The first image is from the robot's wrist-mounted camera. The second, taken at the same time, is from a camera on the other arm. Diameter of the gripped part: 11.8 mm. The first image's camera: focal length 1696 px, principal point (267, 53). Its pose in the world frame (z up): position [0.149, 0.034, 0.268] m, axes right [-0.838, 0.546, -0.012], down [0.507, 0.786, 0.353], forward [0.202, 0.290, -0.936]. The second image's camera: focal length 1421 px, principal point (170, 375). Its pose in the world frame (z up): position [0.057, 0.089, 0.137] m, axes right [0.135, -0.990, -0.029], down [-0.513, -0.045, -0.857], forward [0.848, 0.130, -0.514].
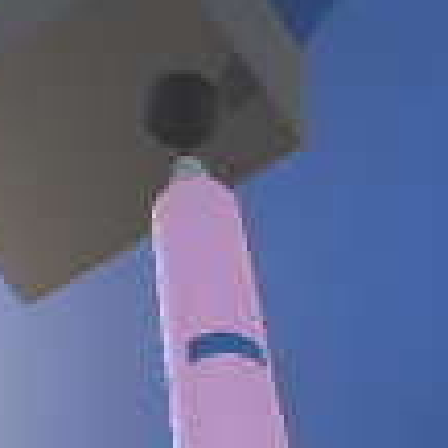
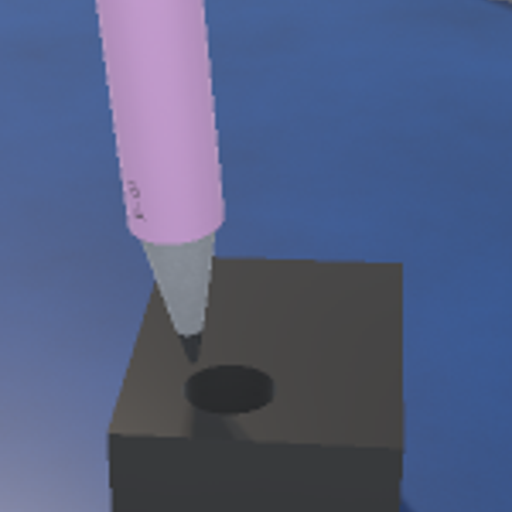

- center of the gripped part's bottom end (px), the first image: (186, 152)
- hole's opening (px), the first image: (182, 110)
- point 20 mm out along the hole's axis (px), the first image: (173, 167)
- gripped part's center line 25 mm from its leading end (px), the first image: (197, 229)
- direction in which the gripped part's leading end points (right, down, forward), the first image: [-0.11, -0.35, 0.93]
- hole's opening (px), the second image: (229, 389)
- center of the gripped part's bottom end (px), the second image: (193, 361)
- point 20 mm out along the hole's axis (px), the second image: (228, 250)
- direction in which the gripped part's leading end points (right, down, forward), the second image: [0.11, 0.81, 0.58]
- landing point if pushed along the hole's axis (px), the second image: (193, 377)
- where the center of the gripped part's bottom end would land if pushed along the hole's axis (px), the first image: (187, 145)

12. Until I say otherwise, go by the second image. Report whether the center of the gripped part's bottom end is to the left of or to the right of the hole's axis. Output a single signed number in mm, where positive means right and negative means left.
-5

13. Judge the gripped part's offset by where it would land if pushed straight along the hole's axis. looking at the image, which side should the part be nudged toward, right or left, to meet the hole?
right

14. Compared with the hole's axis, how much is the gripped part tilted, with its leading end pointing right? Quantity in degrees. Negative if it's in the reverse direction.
+4

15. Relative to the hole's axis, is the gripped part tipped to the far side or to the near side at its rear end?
near side

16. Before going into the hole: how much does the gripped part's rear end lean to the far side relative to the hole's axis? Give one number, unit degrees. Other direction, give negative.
-5

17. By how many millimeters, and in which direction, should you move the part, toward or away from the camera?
3 mm toward the camera

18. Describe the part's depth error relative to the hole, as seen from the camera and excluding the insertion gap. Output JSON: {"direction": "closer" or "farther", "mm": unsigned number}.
{"direction": "farther", "mm": 3}

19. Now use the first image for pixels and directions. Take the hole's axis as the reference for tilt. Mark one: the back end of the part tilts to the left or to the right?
right
